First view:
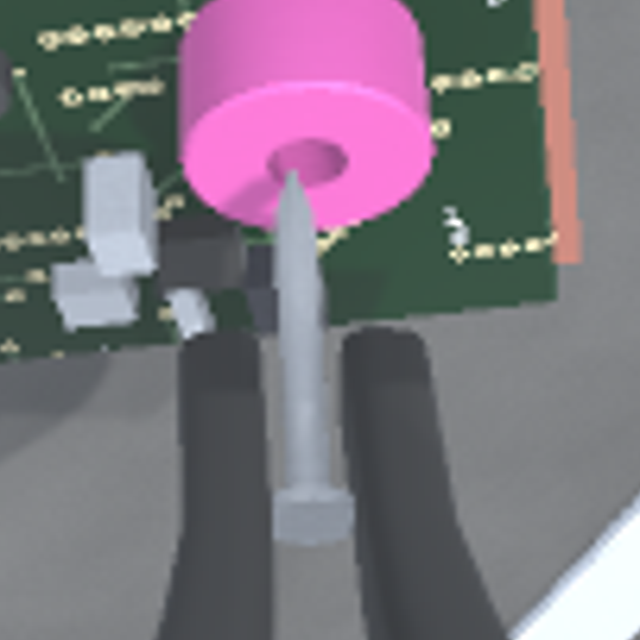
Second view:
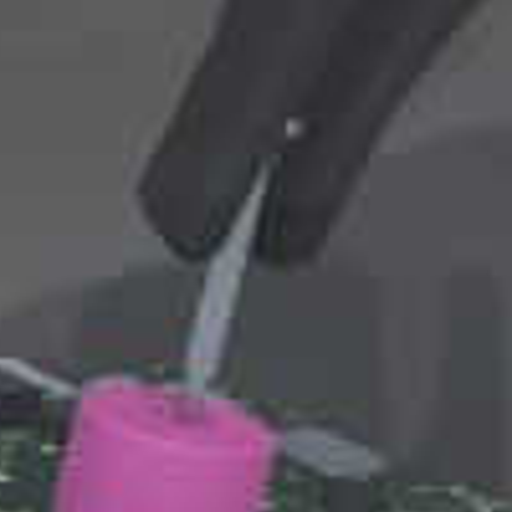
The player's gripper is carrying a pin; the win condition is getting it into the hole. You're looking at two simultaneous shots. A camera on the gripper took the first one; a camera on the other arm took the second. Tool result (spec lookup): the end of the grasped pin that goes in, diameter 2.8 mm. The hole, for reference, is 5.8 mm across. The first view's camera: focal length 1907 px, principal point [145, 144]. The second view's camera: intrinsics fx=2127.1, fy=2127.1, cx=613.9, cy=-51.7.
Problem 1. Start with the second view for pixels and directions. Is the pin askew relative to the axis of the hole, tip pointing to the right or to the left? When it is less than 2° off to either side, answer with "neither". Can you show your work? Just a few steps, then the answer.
Tip at [187, 413]
10 mm back along its center line: [216, 304]
If it were straight, that would be at [216, 304]
The difference has a component of 0.1 px to the right
At about 11.34 px/mm, that's 0.1 / 11.34 = 0.0 mm
Its rear end leans asin(0.0 / 10) = 0° that way
=> neither

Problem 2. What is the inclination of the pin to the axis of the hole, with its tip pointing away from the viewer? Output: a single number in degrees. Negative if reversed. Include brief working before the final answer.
If it were straight, the pin would be seen about 75° from end-on
It's seen about 75° from end-on
Its rear end leans 75 - 75 = 0°
=> 0

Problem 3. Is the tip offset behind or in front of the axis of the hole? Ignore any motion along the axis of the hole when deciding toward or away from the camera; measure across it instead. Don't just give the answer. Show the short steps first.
The second view: tip at [187, 413], hole at [180, 416]
The first view: tip at [291, 170], hole at [307, 163]
Let g be the gap along the axis, d the offset away from the second view's camera, and s the offset to the right in the second view
s ≈ 0.5 mm
In the second view it looks 0.4 mm out along the axis: 0.97 g + 0.25 d = 0.4
In the first view it looks -1.1 mm across the axis (right is positive): -0.7 d - 0.72 s = -1.1
Solving: g = 0.1 mm, d = 1.1 mm
=> Behind

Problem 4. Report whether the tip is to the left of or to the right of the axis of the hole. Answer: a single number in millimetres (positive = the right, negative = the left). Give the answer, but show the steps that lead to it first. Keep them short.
Tip at [187, 413], hole at [180, 416]
Gap along the axis ≈ 0.2 mm
Pushed straight in, it lands at [186, 414]
Its miss has a component of 5.4 px to the right
Scale that way ≈ 11.38 px/mm
Offset = 5.4 / 11.38 = 0.5 mm
=> +0.5
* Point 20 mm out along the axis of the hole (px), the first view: [322, 410]
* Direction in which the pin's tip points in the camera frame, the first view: [0.00, -0.79, 0.61]
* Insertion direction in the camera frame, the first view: [0.00, -0.79, 0.61]
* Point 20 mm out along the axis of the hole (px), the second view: [238, 198]
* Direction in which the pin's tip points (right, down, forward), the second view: [-0.26, 0.97, 0.00]
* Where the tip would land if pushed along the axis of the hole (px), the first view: [291, 168]
